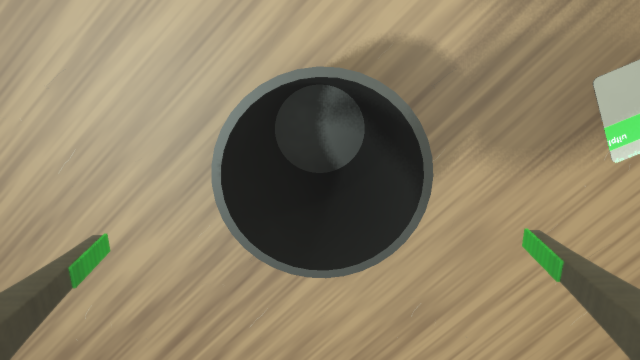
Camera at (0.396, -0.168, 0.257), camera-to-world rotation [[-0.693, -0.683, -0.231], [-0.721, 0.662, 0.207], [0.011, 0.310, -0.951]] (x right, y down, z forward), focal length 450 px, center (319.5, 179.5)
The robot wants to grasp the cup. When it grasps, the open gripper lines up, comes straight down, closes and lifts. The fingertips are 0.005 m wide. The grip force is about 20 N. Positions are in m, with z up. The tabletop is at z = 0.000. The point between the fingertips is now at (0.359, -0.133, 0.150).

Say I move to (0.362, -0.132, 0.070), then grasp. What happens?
It's held firmly, and lifts cleanly.

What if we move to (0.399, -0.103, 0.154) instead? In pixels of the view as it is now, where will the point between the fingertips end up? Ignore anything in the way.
(117, 215)

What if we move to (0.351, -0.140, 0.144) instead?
(355, 231)
